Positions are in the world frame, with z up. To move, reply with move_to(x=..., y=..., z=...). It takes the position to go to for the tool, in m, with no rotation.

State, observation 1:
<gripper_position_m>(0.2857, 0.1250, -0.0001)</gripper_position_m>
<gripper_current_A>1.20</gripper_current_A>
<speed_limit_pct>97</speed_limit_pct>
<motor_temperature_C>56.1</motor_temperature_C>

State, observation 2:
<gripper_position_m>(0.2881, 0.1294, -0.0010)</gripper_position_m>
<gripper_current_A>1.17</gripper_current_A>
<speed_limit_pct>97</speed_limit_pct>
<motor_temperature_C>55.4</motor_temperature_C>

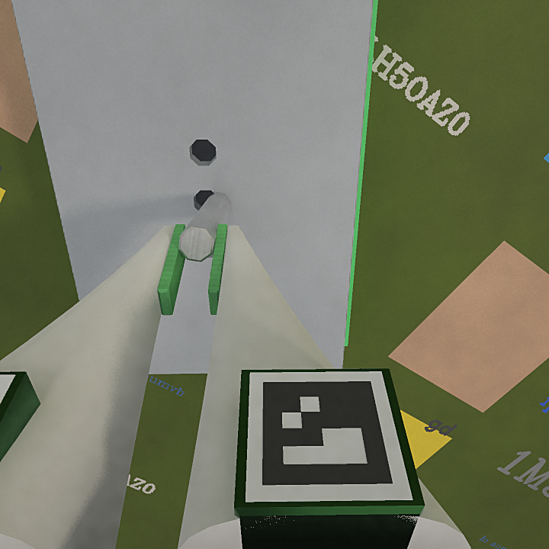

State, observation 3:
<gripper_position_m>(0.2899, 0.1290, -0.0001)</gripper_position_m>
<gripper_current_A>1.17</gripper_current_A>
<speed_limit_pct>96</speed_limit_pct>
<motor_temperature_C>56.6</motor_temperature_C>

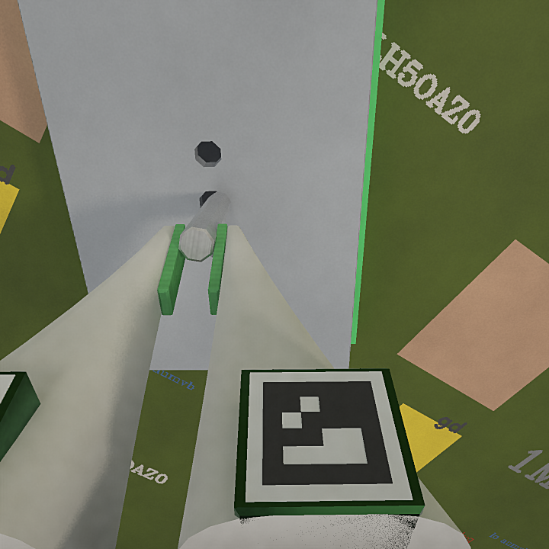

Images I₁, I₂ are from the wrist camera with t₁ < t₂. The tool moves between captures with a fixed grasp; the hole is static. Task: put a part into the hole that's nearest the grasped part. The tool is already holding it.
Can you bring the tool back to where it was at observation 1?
move_to(x=0.2857, y=0.1250, z=-0.0001)
